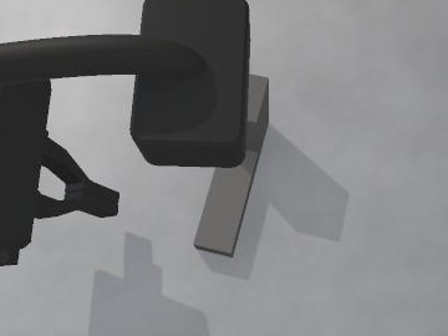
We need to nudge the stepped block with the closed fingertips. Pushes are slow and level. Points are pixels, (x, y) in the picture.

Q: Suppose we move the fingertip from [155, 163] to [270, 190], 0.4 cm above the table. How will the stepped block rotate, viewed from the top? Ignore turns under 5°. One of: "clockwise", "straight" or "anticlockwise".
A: anticlockwise
